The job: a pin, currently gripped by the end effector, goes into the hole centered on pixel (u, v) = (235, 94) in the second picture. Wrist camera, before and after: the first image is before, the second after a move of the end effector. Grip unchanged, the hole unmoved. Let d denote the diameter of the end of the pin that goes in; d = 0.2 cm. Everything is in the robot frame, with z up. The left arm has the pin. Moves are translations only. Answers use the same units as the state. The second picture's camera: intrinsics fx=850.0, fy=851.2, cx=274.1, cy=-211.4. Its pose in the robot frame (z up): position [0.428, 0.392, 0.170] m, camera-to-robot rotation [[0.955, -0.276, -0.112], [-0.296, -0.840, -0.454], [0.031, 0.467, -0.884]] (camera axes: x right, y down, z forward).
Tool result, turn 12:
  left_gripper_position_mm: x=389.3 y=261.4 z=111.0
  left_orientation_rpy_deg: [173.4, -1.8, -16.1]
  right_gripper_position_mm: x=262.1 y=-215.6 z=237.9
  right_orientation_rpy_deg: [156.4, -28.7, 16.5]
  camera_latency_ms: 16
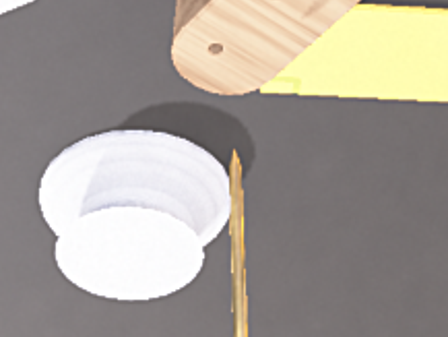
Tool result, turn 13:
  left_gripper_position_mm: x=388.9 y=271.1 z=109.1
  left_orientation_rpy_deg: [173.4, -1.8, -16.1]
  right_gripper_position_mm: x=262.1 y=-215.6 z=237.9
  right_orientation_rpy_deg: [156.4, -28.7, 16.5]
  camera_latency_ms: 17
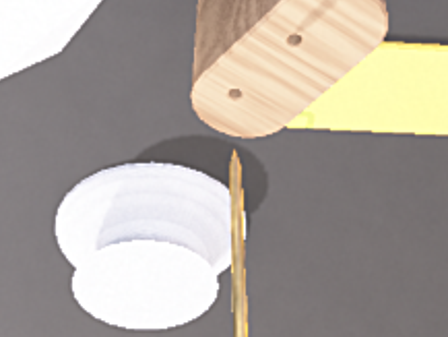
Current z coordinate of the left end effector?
109.1 mm

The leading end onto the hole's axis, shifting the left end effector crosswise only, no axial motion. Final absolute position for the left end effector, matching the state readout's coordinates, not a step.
x=389.0 y=271.5 z=109.1

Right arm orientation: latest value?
[156.4, -28.7, 16.5]

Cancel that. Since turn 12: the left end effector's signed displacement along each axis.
x=-0.4 y=9.7 z=-1.9
